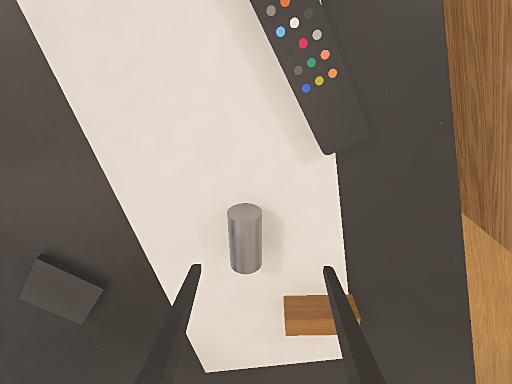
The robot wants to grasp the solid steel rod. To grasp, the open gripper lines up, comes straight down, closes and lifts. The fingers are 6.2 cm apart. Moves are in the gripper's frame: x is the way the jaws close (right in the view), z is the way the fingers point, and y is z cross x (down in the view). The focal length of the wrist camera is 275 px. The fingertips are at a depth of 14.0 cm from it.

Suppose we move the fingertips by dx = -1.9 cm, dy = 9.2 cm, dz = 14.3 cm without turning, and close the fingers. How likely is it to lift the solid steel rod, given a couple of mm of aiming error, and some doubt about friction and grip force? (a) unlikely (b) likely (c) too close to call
b
